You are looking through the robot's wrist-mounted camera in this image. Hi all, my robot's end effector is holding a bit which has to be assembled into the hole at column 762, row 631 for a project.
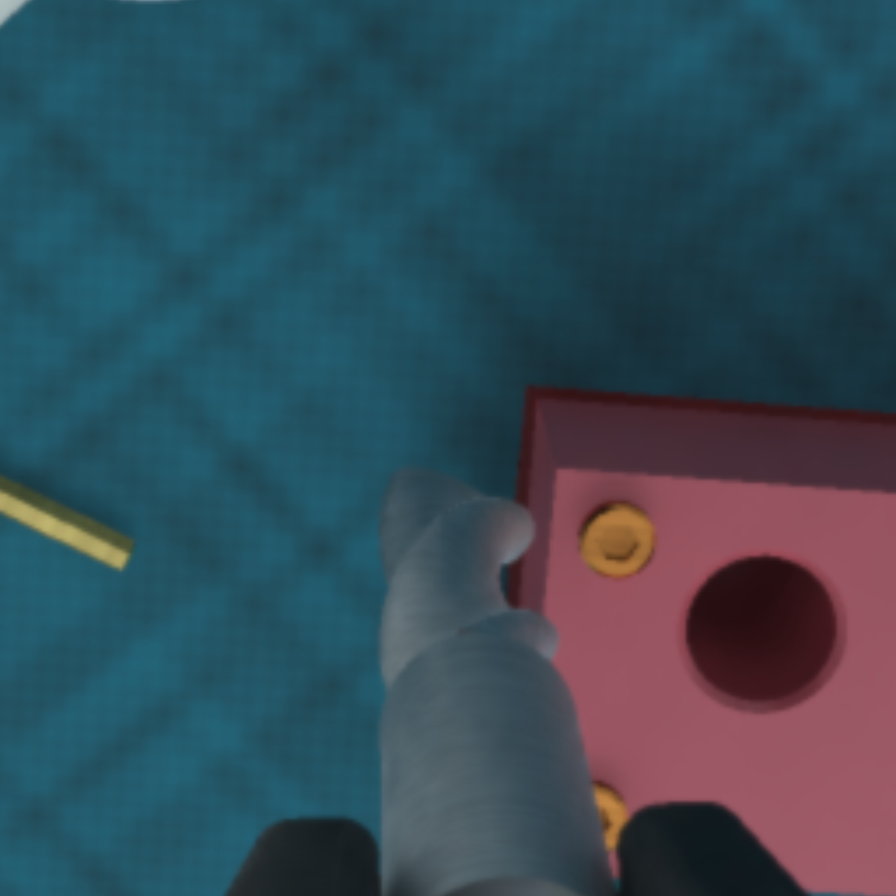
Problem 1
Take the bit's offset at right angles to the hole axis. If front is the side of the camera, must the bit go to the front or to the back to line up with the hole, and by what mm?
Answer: To the back, 18 mm.

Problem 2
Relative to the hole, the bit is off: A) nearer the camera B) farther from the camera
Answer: A

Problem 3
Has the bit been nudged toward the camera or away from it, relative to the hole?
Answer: Toward it

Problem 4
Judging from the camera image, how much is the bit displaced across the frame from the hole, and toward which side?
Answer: 22 mm toward the left
